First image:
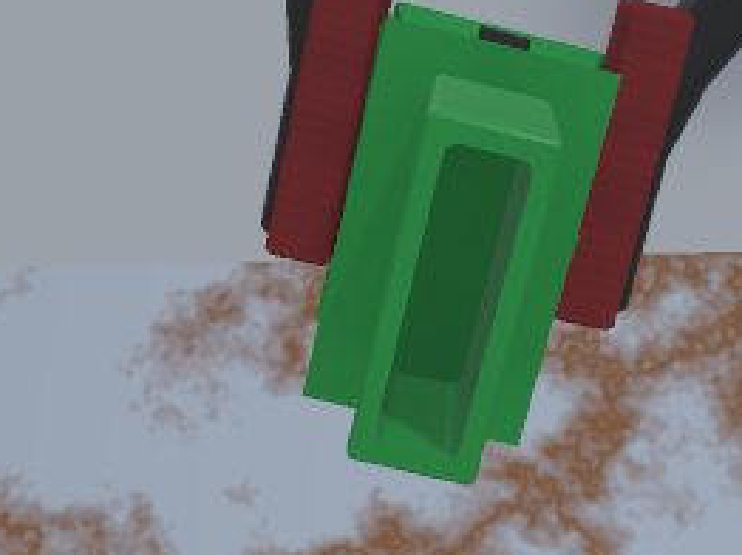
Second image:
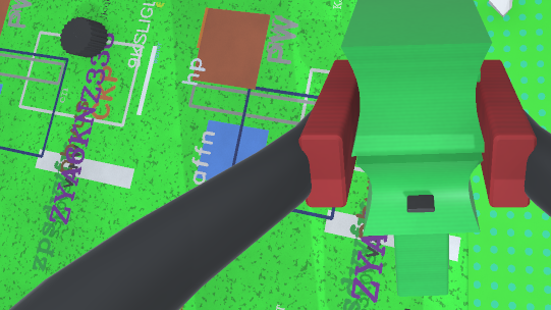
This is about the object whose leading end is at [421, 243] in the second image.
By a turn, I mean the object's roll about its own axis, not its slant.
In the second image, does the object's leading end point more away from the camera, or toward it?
Away
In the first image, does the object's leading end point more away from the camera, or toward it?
Toward
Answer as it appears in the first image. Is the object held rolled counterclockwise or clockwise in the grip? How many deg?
1 degree clockwise
